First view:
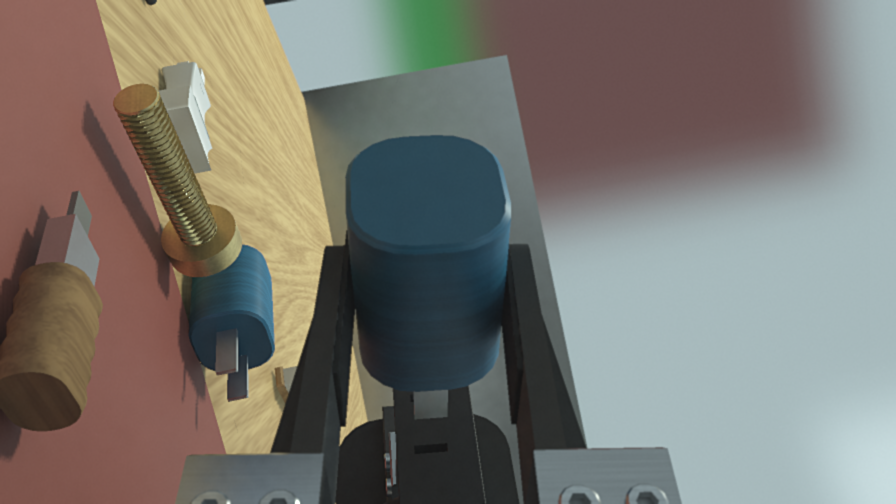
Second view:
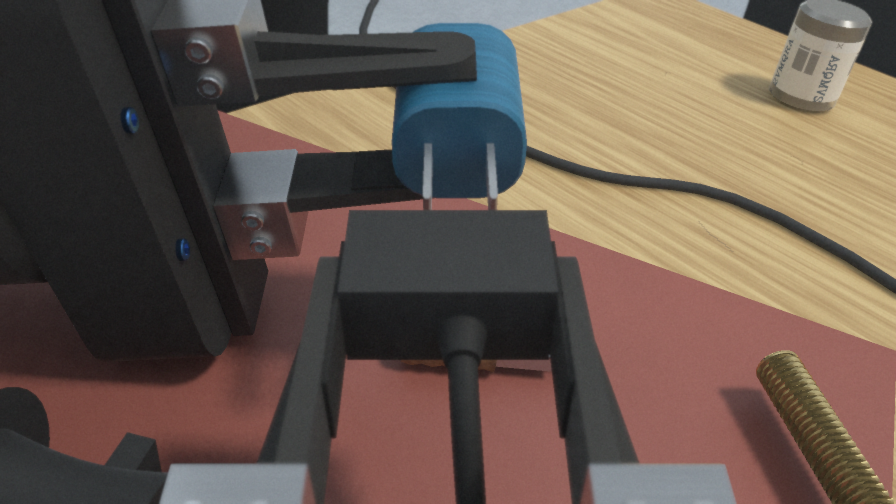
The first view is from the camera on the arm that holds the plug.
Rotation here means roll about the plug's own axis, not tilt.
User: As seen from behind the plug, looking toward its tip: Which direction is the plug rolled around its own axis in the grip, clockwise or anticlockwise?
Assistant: Anticlockwise

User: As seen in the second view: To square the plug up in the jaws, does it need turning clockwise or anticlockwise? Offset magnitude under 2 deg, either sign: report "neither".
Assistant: Anticlockwise

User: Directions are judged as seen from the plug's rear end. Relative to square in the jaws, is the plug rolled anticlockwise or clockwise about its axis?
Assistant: Anticlockwise

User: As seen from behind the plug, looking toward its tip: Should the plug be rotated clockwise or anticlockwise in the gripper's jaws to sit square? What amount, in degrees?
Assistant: Clockwise, 4 deg
